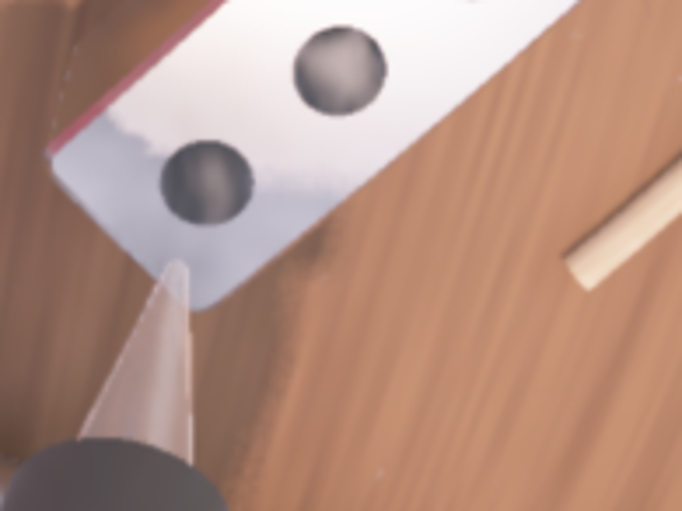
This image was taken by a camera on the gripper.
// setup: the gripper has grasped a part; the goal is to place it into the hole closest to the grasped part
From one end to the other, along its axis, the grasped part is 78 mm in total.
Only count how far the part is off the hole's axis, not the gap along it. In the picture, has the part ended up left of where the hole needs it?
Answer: Yes

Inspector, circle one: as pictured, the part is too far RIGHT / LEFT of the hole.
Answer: Left

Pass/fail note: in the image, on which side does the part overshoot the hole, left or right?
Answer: Left

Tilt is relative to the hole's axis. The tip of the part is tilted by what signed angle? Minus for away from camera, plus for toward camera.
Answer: +3°

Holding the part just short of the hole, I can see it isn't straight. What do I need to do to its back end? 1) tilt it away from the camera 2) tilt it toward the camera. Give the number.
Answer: 2

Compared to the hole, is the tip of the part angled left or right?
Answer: Right.

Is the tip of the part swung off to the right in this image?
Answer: Yes.

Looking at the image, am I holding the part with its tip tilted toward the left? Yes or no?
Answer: No

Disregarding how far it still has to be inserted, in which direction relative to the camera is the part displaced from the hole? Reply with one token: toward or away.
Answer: toward
